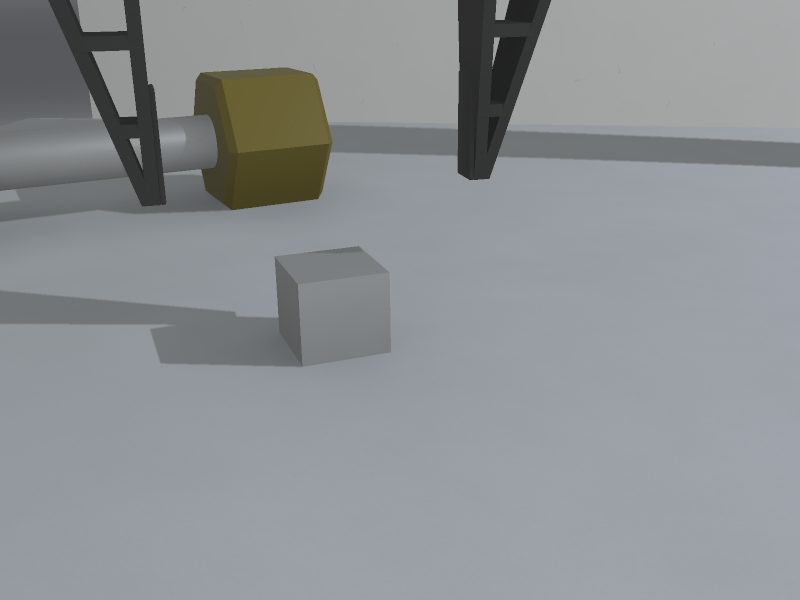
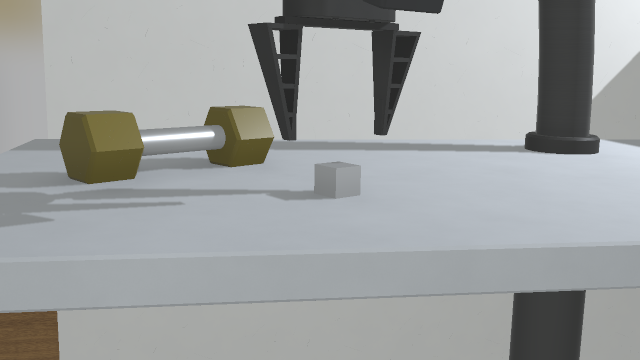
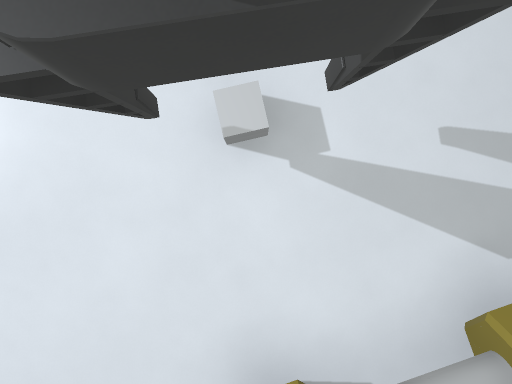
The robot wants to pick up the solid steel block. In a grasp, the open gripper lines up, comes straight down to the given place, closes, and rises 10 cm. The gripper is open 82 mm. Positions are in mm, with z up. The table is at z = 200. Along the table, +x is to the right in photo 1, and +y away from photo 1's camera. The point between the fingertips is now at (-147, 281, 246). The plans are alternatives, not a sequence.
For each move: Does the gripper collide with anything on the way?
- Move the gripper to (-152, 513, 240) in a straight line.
Yes
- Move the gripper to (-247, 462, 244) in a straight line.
Yes
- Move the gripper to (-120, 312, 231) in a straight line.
No
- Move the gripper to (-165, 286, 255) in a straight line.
No
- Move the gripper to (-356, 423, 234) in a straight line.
Yes
